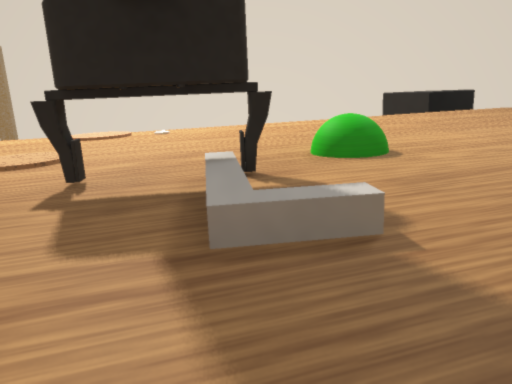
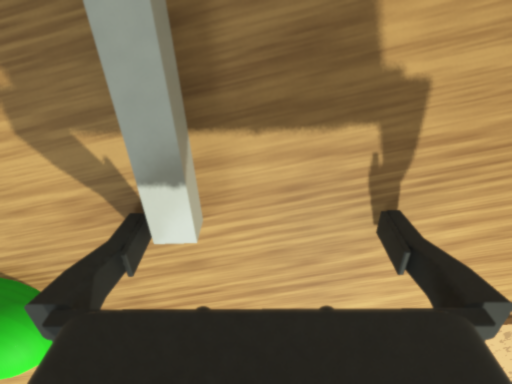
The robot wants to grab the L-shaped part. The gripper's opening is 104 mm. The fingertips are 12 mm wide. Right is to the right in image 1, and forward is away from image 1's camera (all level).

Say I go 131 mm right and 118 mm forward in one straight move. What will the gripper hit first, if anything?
The dome
